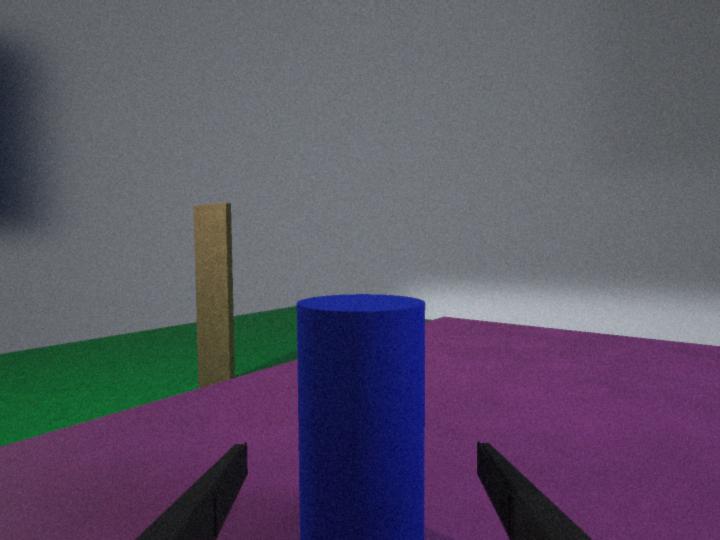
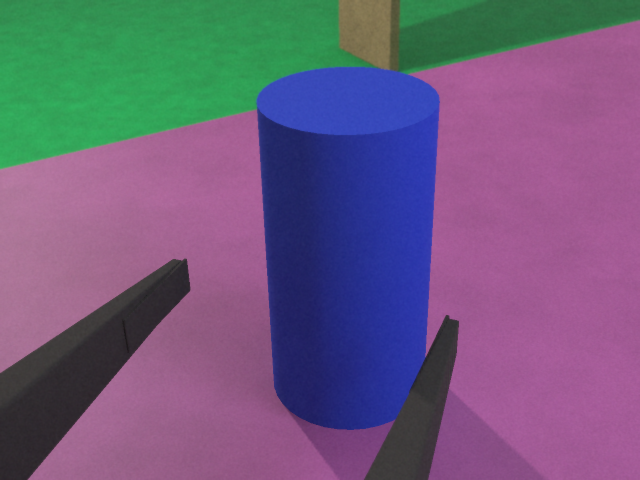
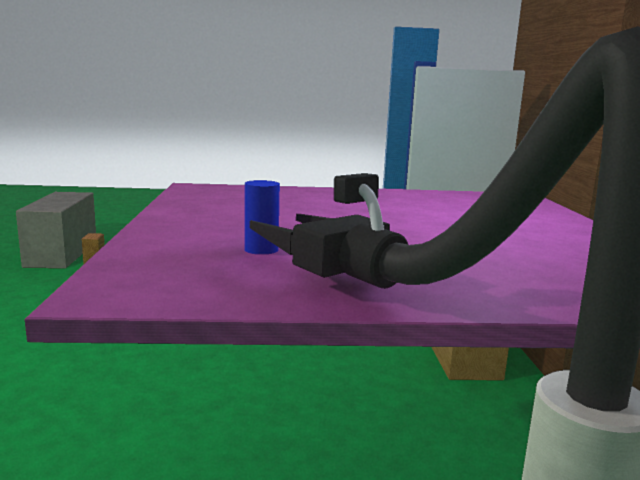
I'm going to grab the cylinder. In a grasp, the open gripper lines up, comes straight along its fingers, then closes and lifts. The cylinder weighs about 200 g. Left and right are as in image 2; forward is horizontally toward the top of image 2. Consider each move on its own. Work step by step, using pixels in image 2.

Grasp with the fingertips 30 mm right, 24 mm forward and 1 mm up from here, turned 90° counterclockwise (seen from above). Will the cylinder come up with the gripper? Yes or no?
Open fingertips: [363, 325] and [440, 196]
Their height above the table: 54 mm
Way in: clear.
The fingers overlap it by 7 mm from their tips.
They meet a corner or a slope.
That's too steep for friction to hold.
Answer: No

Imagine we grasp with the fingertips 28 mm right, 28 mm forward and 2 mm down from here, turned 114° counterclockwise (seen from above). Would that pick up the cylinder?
Open fingertips: [386, 195] and [413, 330]
Their height above the table: 51 mm
Way in: clear.
The fingers overlap it by 10 mm from their tips.
They meet a corner or a slope.
That's too steep for friction to hold.
Answer: No

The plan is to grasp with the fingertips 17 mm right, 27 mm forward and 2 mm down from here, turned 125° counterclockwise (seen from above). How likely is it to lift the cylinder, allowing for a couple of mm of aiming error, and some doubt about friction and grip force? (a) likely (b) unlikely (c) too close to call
Open fingertips: [335, 198] and [402, 330]
Their height above the table: 51 mm
Way in: clear.
The fingers overlap it by 22 mm from their tips.
Width at the pads: 50 mm
Once gripped, the pads press on it about 10° from head-on.
Weight: about 200 g
Center of mass: [348, 251]
The pads can hold that.
Answer: a

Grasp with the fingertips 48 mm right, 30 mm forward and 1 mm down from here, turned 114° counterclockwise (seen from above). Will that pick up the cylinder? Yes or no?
Open fingertips: [442, 189] and [486, 322]
Their height above the table: 52 mm
Way in: clear.
Between the pads: nothing. They close 10 mm short of it.
Answer: No

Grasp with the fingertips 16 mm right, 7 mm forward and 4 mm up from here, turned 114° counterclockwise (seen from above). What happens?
Open fingertips: [356, 209] and [377, 361]
Their height above the table: 57 mm
Way in: a finger hits the cylinder at [402, 192].
Answer: A finger hits the cylinder on the way in.

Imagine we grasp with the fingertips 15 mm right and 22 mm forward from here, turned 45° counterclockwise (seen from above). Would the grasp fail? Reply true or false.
Open fingertips: [235, 289] and [470, 232]
Their height above the table: 53 mm
Way in: clear.
The fingers overlap it by 18 mm from their tips.
Width at the pads: 49 mm
Once gripped, the pads press on it about 20° from head-on.
Weight: about 200 g
Center of mass: [348, 251]
The pads can hold that.
Answer: false

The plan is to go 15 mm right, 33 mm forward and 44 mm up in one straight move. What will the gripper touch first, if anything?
Path of the gripper's tip: [310, 301] to [359, 112]
Height above the table: 53 mm to 97 mm
Nothing is in the way.
Answer: Nothing

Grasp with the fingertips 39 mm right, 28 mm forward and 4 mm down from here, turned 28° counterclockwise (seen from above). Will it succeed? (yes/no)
Open fingertips: [307, 267] and [555, 250]
Their height above the table: 49 mm
Way in: a finger hits the cylinder at [311, 284].
Answer: no
